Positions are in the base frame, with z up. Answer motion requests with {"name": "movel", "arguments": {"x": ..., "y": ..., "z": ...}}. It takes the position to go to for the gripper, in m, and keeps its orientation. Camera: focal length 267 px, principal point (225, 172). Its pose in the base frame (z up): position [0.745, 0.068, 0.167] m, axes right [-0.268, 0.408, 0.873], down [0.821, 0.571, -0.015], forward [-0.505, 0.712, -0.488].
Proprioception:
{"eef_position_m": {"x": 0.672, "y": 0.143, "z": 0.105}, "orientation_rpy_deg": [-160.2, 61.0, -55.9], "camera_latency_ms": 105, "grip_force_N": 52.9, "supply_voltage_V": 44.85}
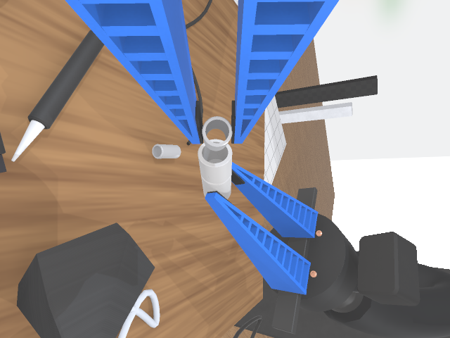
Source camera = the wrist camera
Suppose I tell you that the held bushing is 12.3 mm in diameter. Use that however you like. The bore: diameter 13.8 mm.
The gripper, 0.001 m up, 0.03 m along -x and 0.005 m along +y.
{"name": "movel", "arguments": {"x": 0.642, "y": 0.148, "z": 0.106}}
